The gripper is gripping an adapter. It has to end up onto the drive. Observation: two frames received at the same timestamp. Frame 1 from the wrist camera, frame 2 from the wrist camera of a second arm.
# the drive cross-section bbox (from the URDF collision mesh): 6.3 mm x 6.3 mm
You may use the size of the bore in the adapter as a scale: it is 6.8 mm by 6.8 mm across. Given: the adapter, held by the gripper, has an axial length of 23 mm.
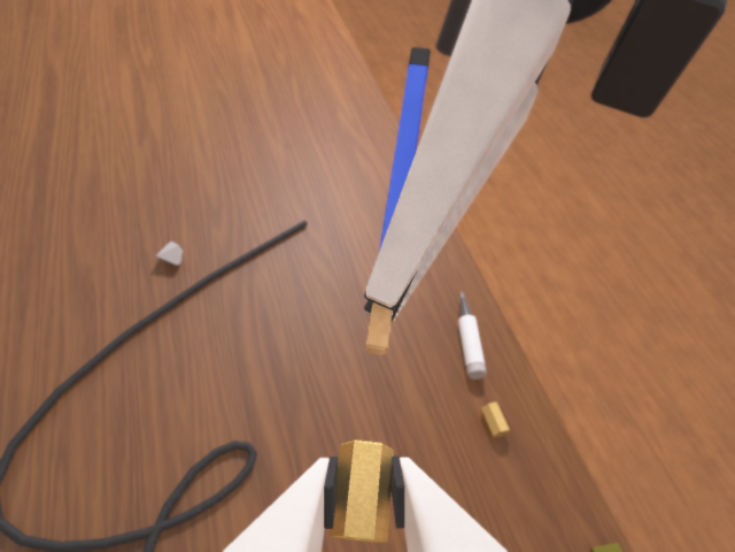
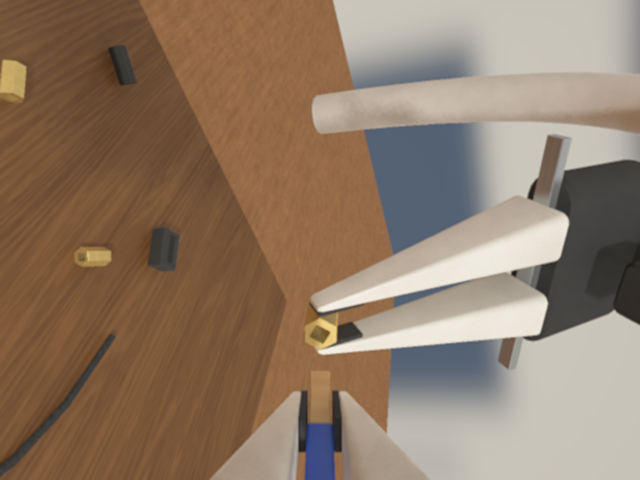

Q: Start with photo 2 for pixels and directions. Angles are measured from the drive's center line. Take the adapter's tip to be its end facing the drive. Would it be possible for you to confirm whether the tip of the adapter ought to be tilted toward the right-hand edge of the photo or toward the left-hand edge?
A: It ought to be tilted toward the right-hand edge.
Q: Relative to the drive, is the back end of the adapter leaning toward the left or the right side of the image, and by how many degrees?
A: Toward the right side, 4 degrees
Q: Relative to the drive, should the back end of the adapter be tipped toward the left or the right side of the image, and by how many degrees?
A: Toward the left side, 4 degrees
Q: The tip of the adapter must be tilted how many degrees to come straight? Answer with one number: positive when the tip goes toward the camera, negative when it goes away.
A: +3°
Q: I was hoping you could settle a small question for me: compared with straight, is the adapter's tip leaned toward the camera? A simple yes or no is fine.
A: No
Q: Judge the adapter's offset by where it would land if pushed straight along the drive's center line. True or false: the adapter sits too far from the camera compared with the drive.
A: False
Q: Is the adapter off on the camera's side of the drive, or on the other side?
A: the camera's side
